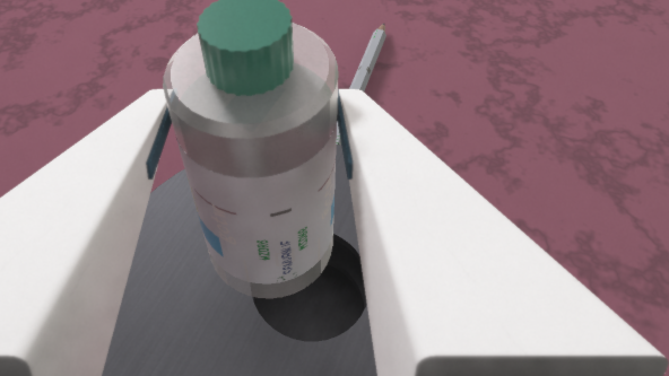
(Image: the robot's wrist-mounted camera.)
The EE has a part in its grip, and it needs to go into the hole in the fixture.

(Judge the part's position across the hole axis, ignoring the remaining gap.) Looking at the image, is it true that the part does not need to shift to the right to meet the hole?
No
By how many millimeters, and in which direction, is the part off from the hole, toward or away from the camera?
1.1 mm toward the camera
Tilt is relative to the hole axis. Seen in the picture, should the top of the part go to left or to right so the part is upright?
right
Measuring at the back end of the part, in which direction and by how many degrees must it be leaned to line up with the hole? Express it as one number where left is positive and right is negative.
-1.9°
